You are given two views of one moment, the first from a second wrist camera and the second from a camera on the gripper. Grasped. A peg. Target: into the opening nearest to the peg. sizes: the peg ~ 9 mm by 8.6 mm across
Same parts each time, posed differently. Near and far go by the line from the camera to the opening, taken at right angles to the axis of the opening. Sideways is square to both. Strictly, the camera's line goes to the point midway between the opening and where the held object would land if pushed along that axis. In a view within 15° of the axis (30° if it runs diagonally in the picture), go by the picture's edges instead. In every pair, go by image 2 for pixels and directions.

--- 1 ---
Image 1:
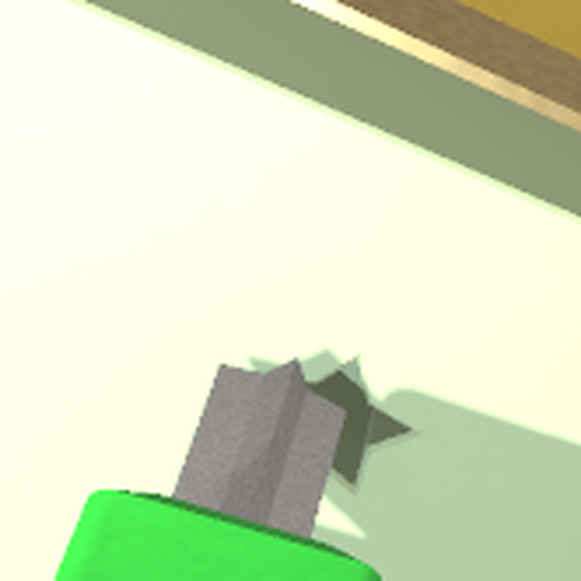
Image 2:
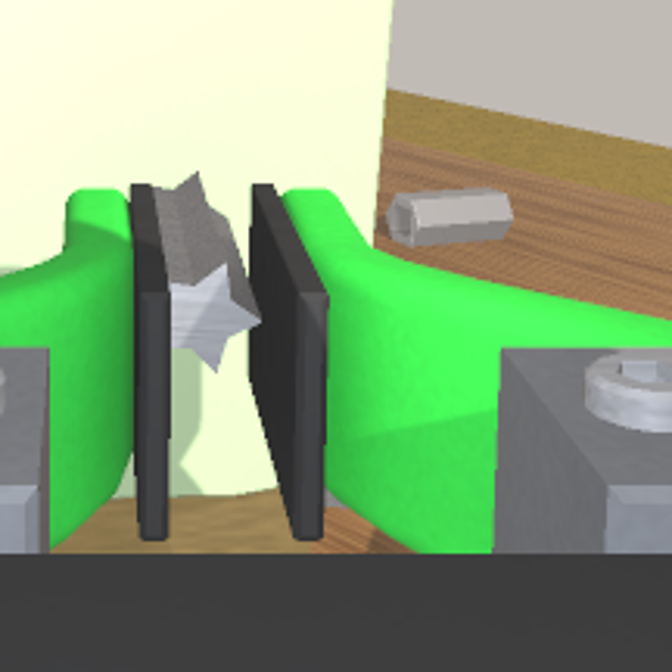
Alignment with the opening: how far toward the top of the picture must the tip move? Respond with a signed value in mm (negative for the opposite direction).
-3.9
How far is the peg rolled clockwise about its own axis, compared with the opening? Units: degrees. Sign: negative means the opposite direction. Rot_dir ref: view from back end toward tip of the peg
1
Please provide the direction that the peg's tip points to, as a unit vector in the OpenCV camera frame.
[0.00, -0.14, 0.99]

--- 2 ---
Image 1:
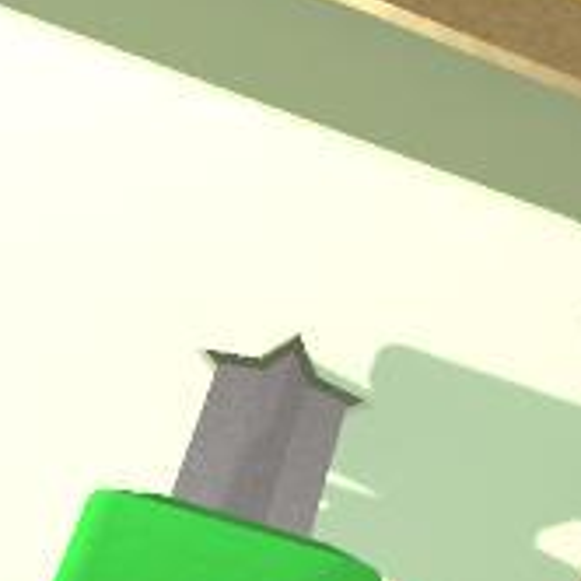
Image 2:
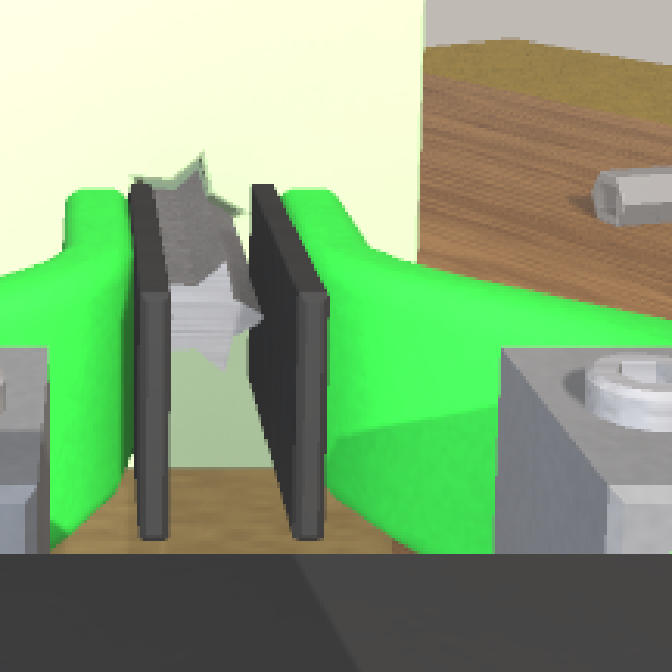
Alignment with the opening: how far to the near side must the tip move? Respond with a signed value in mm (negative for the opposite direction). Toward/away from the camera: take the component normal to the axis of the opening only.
0.0
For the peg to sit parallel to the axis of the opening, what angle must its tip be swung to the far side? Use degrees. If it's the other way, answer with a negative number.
0
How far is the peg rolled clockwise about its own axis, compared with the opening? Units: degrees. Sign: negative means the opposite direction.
0
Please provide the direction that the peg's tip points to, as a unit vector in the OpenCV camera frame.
[0.00, -0.14, 0.99]

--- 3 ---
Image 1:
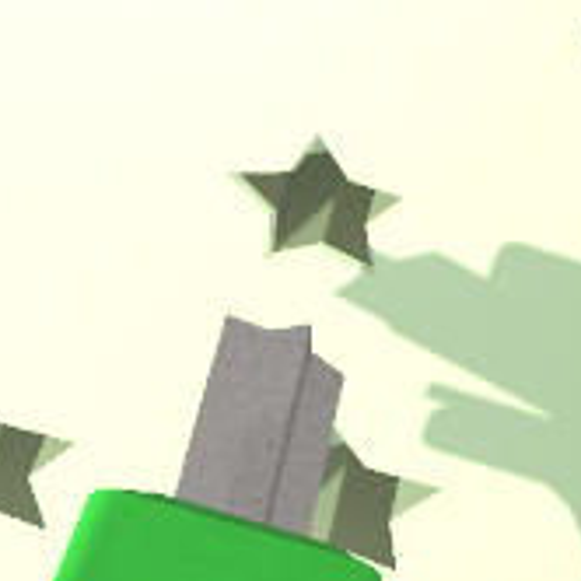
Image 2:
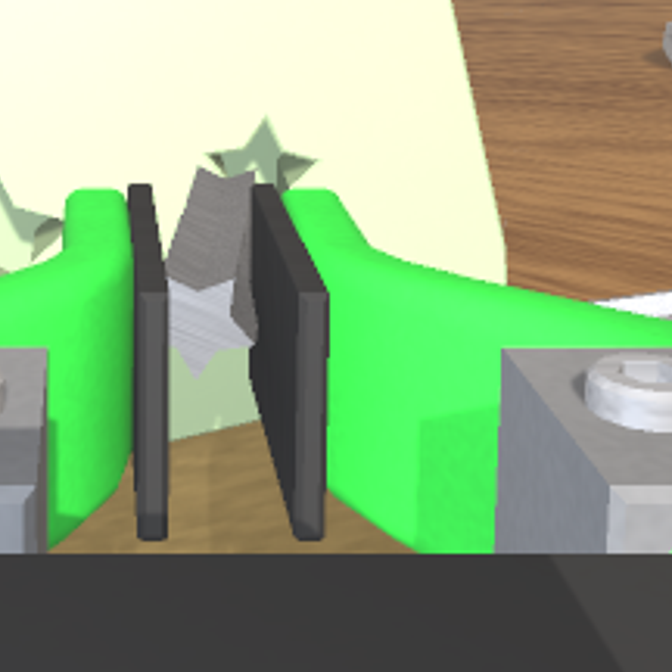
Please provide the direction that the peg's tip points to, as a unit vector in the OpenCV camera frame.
[0.16, -0.19, 0.97]

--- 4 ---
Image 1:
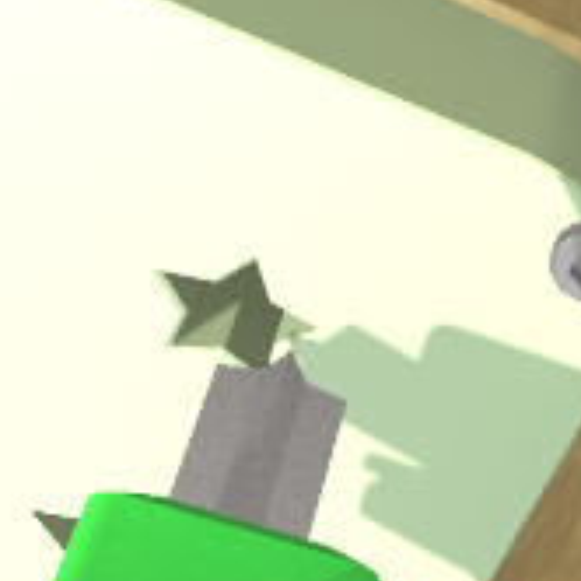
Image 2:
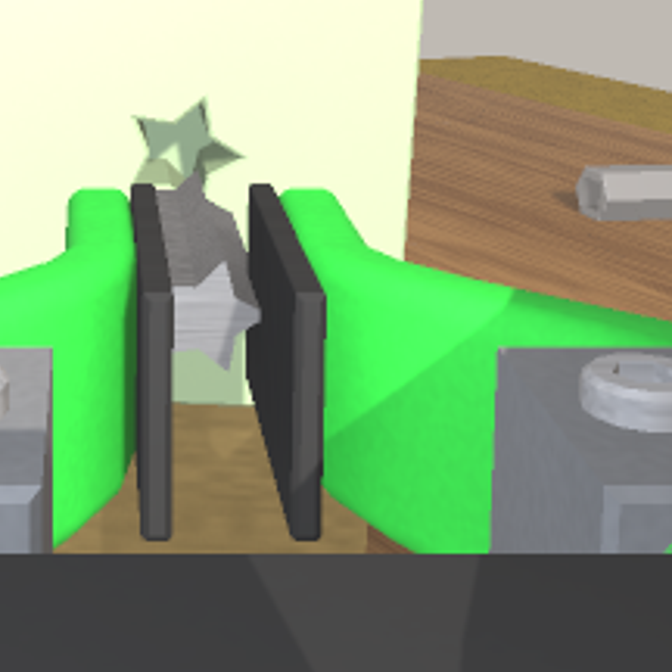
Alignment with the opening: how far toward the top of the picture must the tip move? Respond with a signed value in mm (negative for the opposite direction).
4.5
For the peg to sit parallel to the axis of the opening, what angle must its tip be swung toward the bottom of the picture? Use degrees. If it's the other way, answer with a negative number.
0
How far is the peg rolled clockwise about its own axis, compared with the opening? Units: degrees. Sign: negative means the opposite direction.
-5
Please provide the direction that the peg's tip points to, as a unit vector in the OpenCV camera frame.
[0.00, -0.14, 0.99]
